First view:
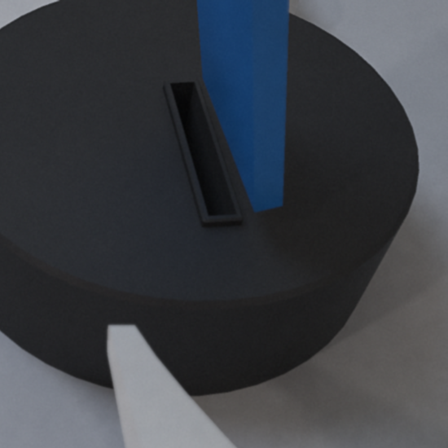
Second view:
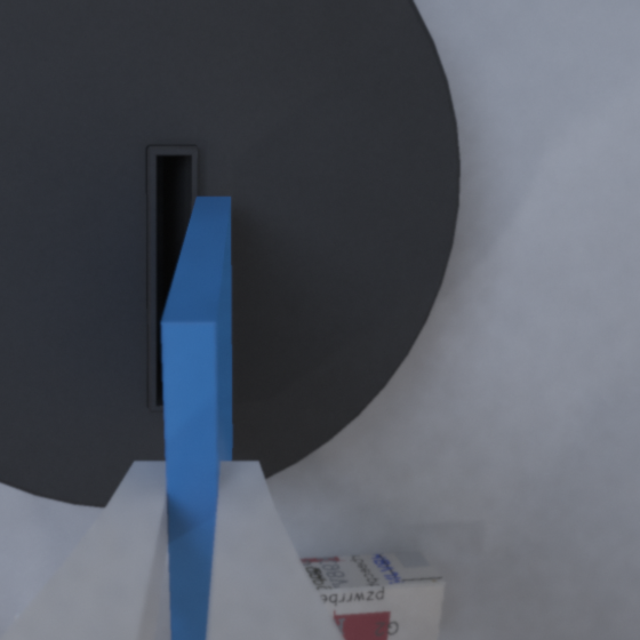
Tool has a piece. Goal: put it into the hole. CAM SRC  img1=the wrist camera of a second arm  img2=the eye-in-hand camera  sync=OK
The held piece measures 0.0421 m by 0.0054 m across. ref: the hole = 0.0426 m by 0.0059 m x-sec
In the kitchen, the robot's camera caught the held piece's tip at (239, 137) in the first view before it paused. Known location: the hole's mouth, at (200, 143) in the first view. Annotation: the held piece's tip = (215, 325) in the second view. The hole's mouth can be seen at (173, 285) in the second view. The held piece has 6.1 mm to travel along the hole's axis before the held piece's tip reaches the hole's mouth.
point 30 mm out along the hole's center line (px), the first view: (228, 21)
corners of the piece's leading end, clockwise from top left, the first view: (202, 78), (226, 72), (282, 206), (254, 213)
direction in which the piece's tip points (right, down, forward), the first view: [0.23, 0.57, 0.79]
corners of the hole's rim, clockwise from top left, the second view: (155, 154), (192, 154), (189, 404), (156, 406)
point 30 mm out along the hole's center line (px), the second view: (208, 336)
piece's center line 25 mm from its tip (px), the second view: (209, 372)
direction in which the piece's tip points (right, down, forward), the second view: [0.00, -0.36, 0.93]
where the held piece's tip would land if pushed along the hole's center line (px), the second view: (208, 315)
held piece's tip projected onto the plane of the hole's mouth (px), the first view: (233, 159)

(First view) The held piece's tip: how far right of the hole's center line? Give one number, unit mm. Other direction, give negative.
8

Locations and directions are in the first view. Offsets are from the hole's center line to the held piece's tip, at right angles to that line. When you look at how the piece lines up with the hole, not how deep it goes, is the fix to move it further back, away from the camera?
Yes

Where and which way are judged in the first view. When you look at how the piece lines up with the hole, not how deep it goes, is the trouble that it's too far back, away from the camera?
No

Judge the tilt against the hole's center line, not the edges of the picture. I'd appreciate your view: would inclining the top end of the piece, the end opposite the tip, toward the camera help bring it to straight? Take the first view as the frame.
No

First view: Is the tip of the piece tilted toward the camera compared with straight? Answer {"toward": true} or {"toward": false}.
{"toward": false}

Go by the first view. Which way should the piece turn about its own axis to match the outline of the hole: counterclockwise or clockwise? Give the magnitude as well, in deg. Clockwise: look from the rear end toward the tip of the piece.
2° clockwise

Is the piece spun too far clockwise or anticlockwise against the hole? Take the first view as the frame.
anticlockwise

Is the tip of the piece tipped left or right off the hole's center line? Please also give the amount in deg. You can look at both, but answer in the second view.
13° right
